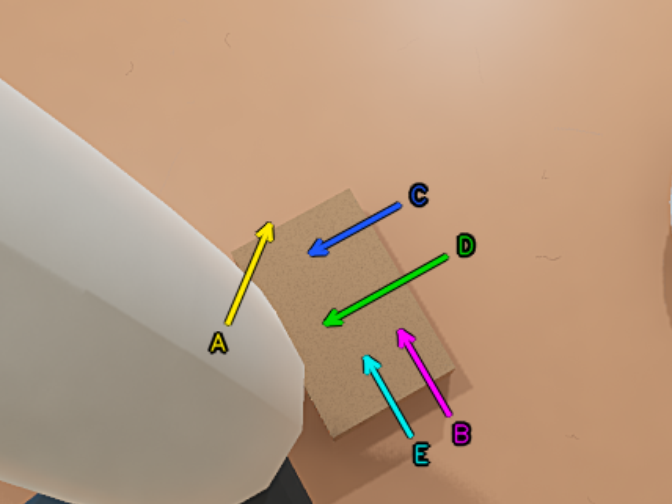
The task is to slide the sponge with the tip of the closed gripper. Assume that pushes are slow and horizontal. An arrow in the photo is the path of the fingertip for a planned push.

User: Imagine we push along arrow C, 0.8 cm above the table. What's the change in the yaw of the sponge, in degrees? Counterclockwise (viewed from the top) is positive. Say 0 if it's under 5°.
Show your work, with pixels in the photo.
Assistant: The push goes from (398, 205) to (311, 252).
In the photo, it goes mostly left.
The center of mass is at (341, 314).
The push's line passes above the center of mass.
Pushing left, above the center of mass, turns it counterclockwise.
Answer: 26
